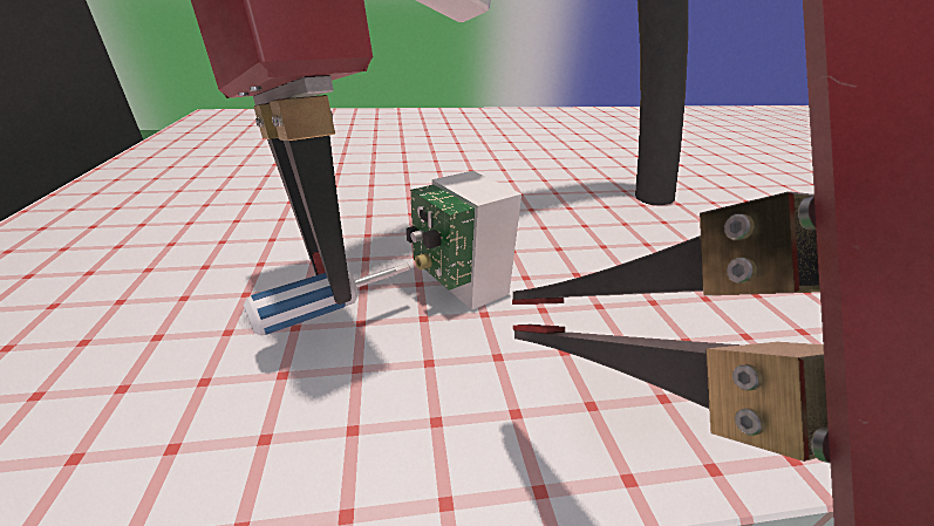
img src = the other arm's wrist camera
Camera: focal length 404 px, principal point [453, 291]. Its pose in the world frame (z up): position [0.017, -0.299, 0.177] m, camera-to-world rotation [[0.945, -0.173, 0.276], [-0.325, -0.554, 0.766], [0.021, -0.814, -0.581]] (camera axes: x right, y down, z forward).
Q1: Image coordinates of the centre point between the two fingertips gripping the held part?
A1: [335, 294]
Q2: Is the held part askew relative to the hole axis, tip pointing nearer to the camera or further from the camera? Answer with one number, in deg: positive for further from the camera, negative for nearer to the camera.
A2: 0
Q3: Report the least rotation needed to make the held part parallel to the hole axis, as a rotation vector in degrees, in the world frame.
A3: [0, 0, 0]
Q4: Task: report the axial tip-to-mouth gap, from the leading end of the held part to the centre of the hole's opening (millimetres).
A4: 8
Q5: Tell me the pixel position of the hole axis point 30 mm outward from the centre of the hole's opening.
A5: [378, 276]
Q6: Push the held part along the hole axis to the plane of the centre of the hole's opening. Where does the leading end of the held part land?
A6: [418, 263]
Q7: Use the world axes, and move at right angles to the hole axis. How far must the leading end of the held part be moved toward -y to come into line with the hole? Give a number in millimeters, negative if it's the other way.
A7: 0
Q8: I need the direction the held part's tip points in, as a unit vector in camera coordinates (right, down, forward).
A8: [0.82, -0.32, 0.47]
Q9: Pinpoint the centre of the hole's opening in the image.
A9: [418, 263]
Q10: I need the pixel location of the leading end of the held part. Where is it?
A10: [408, 266]
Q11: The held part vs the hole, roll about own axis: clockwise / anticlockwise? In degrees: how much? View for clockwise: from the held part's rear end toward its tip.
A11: Unclear from this view: probably between 47° clockwise and 22° anticlockwise. A closer look or another angle would help.
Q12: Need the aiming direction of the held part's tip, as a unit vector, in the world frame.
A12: [0.96, 0.27, 0.00]
